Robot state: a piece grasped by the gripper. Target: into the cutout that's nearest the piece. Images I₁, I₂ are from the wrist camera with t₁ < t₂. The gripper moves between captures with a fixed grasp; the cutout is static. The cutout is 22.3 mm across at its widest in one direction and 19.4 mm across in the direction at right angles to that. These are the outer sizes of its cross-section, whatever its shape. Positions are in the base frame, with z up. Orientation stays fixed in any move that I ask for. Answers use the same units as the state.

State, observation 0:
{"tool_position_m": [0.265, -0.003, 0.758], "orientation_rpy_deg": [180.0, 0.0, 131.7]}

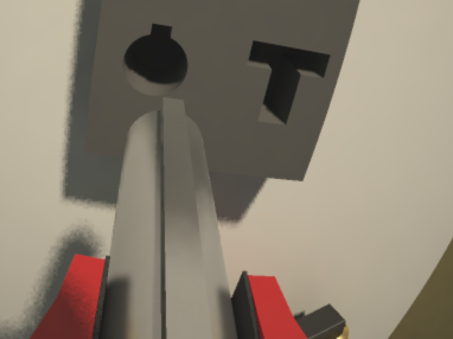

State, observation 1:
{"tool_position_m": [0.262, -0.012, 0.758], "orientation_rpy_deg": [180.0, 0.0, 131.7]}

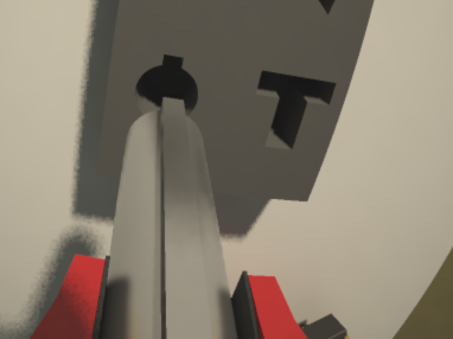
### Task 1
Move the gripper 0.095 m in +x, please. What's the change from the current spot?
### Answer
[0.095, 0.000, 0.000]

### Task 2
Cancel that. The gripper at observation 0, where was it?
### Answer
[0.265, -0.003, 0.758]

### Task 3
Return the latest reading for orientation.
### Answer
[180.0, 0.0, 131.7]
